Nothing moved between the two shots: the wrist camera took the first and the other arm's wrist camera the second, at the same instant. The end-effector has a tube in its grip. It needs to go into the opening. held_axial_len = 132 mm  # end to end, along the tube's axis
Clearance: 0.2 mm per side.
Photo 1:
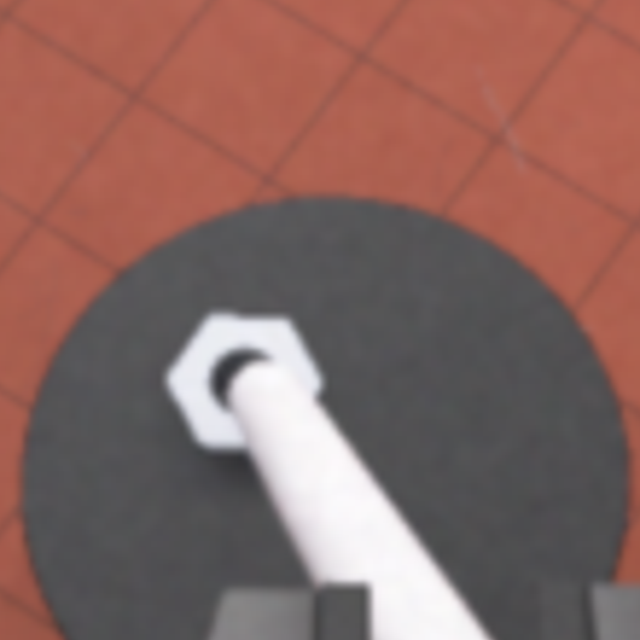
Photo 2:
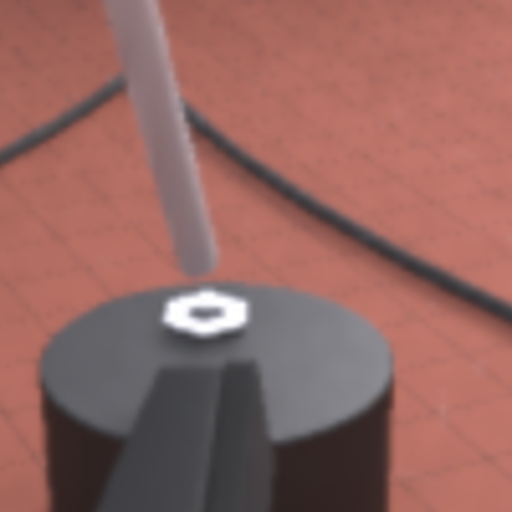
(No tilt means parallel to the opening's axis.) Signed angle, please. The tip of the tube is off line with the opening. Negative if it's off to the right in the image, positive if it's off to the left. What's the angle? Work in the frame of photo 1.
4°
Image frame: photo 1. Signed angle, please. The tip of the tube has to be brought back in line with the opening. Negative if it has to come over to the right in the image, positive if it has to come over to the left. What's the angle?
-4°
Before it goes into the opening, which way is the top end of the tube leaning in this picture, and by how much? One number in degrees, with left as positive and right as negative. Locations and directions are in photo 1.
-4°
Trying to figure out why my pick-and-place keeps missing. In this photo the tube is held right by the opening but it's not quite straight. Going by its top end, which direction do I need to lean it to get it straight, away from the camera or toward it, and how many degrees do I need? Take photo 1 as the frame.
Away from the camera, 30°
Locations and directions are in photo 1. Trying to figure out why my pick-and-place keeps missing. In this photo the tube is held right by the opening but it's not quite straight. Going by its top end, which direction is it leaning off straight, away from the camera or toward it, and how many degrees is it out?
Toward the camera, 30°
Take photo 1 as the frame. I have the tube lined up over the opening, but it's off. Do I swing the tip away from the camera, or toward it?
Toward the camera.
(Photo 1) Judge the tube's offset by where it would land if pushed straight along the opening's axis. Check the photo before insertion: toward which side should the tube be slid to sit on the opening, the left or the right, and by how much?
The left, 1.7 mm
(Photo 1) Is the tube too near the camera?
Yes
